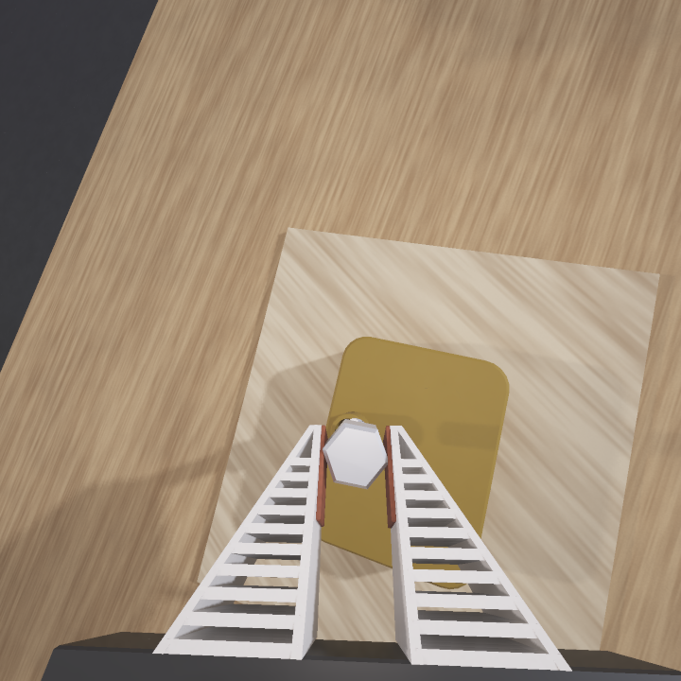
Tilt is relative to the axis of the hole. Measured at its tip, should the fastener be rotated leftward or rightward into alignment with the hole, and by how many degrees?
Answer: Rightward, 11°
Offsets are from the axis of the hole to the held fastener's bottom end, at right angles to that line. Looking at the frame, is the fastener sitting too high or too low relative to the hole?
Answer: Too high
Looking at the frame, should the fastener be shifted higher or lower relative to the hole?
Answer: Lower
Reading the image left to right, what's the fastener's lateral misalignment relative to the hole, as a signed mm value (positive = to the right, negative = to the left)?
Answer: +4.3 mm
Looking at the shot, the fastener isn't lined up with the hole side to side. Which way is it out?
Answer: Right
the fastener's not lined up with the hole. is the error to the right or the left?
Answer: to the right
